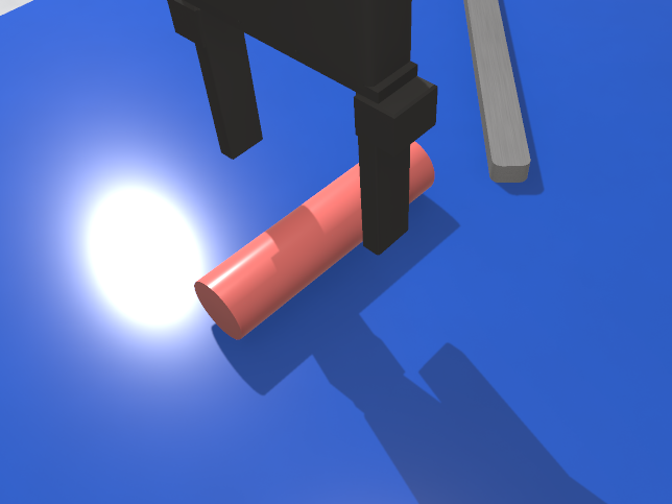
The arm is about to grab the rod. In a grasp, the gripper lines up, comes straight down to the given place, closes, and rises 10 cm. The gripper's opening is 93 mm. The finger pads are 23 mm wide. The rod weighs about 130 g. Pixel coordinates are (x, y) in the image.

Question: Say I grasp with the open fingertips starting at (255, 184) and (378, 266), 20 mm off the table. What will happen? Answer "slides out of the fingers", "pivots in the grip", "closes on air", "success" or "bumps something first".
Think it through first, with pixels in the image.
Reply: Way in: clear.
The fingers overlap it by 16 mm from their tips.
Width at the pads: 35 mm
Once gripped, the pads press on it about 10° from head-on.
Weight: about 130 g
Center of mass: (322, 230), 1 mm horizontally from the middle of where it's gripped
The pads can hold that.
Answer: success
